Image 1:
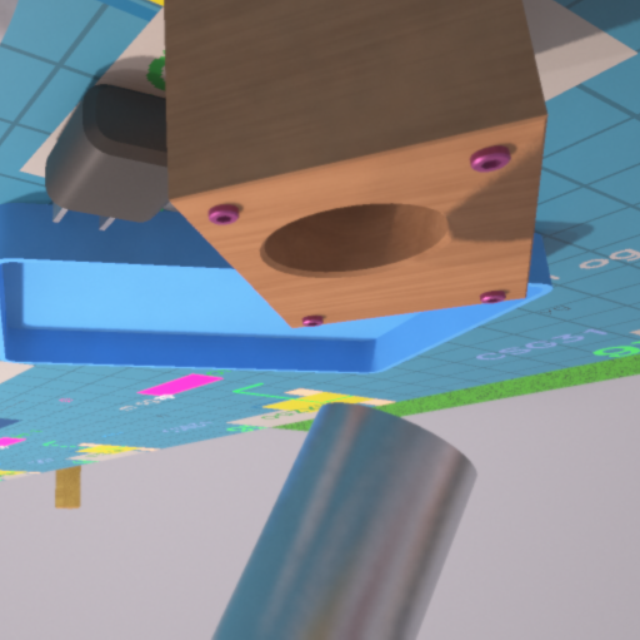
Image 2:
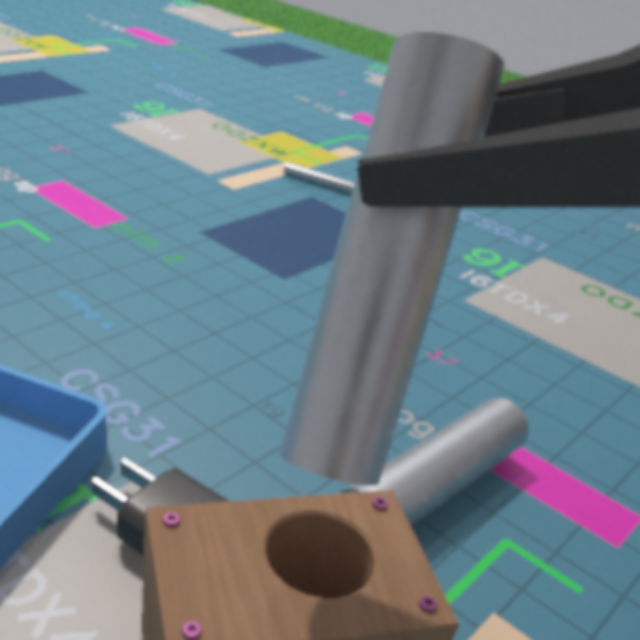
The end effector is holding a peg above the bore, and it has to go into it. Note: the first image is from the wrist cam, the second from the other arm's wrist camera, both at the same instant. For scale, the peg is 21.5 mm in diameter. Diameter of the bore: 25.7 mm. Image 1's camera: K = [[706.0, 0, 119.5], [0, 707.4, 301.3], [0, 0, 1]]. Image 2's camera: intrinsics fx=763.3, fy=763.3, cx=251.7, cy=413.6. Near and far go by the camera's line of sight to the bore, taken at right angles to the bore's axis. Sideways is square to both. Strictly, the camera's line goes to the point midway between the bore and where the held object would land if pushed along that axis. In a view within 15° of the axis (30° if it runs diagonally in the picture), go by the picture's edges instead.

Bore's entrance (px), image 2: (320, 551)
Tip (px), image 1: (393, 444)
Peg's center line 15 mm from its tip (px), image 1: (350, 545)
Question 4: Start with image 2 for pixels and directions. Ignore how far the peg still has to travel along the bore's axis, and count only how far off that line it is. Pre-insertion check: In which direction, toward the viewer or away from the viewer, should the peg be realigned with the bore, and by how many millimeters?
Away from the viewer, 3.2 mm
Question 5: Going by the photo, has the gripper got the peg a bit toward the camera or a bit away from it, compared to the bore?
A bit toward the camera, 3.2 mm.
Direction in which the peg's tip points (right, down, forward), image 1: [0.49, -0.81, 0.32]
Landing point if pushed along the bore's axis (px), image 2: (307, 559)
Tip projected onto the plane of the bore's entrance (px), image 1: (369, 251)
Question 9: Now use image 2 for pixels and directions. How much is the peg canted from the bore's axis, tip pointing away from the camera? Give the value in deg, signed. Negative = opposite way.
-29.6
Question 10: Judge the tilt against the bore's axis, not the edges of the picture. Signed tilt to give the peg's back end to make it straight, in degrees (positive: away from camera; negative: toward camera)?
-29.6°
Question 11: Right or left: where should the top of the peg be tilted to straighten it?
left
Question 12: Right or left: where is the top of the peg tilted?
right
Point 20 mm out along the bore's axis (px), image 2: (336, 489)
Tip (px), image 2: (329, 467)
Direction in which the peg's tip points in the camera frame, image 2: [-0.26, 0.95, 0.15]
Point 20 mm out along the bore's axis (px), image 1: (369, 379)
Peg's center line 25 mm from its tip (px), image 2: (363, 350)
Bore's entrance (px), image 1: (353, 245)
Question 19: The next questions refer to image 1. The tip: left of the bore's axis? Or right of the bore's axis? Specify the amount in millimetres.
Right, 2.1 mm
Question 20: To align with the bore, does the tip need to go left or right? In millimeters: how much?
Left, 2.1 mm
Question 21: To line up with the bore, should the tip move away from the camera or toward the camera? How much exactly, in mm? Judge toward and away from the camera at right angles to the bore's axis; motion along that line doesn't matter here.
Toward, 3.5 mm
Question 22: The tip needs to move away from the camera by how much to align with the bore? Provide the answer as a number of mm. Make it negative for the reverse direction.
-3.5
